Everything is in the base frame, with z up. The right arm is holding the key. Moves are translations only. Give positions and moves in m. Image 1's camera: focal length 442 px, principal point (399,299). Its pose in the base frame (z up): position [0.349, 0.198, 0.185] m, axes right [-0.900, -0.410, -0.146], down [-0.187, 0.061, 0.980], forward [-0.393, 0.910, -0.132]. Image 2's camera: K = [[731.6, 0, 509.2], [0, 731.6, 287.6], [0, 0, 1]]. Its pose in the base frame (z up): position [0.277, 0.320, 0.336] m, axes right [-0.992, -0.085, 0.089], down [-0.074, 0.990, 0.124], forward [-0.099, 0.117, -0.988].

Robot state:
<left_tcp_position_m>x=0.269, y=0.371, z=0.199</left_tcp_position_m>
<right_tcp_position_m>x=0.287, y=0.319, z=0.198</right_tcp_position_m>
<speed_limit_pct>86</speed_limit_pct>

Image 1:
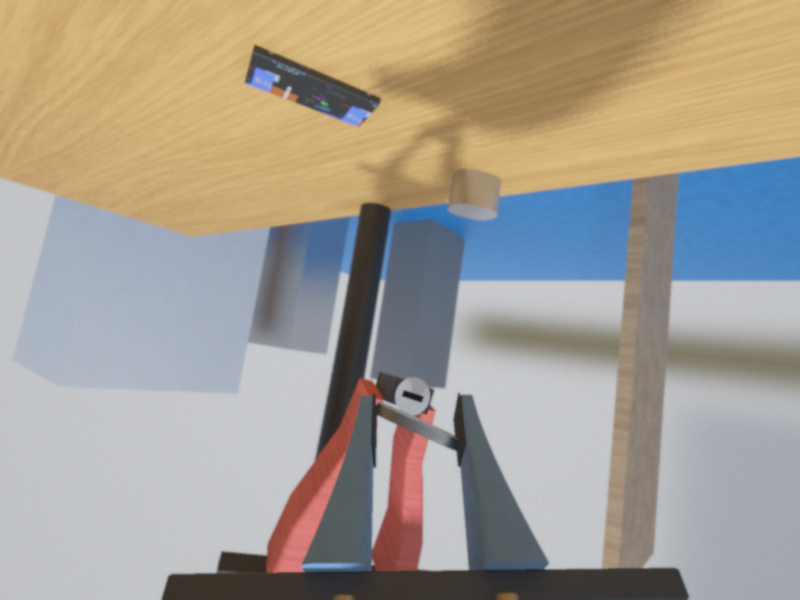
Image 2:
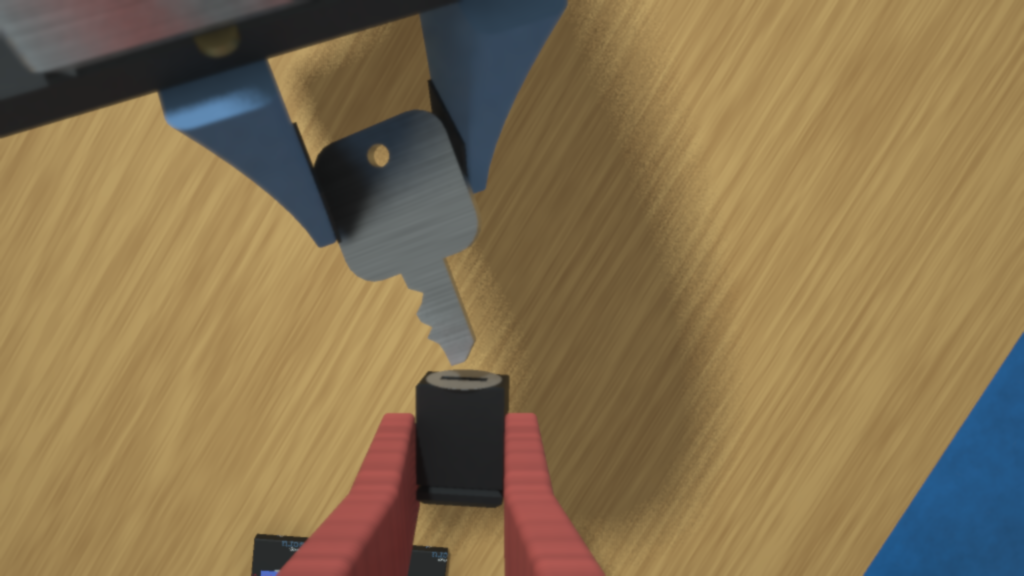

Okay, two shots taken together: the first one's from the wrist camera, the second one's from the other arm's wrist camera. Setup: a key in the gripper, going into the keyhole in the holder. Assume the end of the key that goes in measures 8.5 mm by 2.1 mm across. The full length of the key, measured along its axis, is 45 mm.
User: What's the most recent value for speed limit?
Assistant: 86%

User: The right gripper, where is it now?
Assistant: x=0.287, y=0.319, z=0.198

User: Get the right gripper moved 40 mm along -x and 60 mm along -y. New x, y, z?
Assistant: x=0.247, y=0.259, z=0.198

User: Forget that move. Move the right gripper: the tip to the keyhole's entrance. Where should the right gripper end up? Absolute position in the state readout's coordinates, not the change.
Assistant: x=0.286, y=0.324, z=0.190
